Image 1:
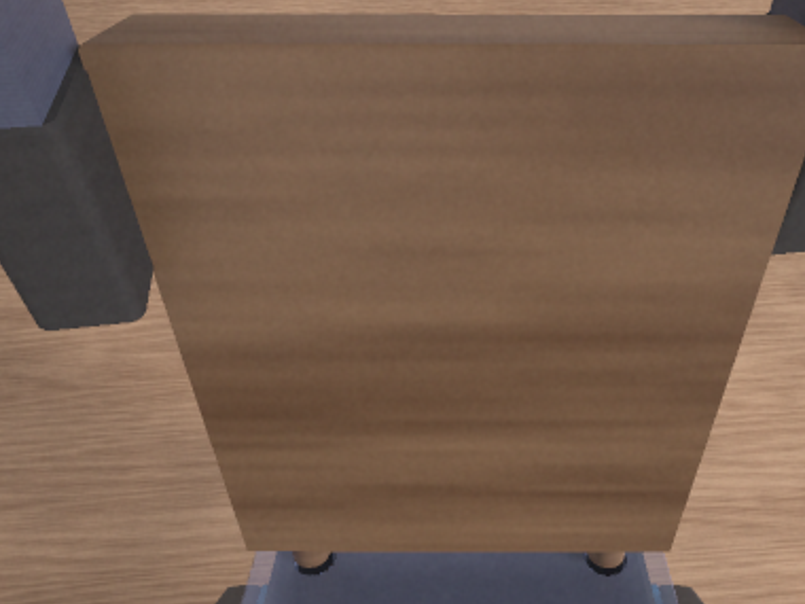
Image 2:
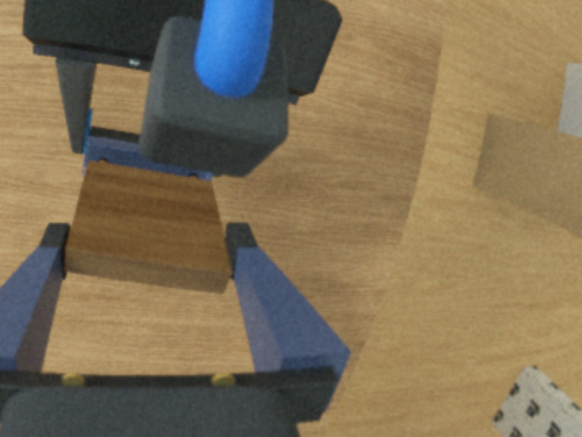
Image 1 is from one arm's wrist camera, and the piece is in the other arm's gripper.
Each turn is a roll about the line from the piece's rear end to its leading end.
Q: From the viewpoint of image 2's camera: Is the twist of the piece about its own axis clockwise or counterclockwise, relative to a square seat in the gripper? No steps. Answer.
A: Clockwise
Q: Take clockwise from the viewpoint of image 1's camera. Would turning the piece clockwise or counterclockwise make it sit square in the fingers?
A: Counterclockwise
